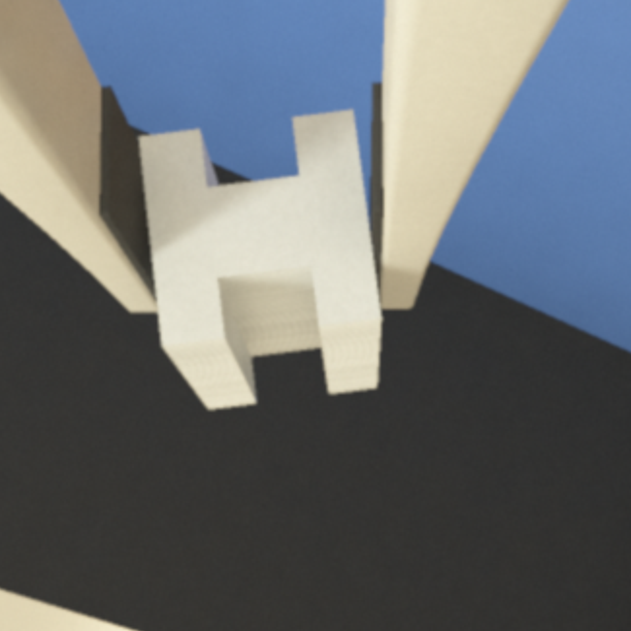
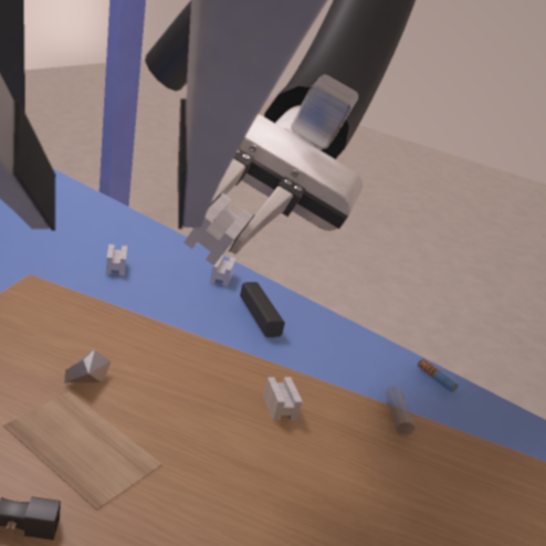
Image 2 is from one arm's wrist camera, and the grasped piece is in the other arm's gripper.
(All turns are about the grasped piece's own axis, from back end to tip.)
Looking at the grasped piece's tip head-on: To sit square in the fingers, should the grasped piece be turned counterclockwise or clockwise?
counterclockwise
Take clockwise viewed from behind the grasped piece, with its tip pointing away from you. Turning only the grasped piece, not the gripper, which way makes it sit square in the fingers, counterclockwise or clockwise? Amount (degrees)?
clockwise, 7°
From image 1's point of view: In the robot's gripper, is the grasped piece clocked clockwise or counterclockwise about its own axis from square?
counterclockwise
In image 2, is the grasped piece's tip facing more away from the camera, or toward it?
toward
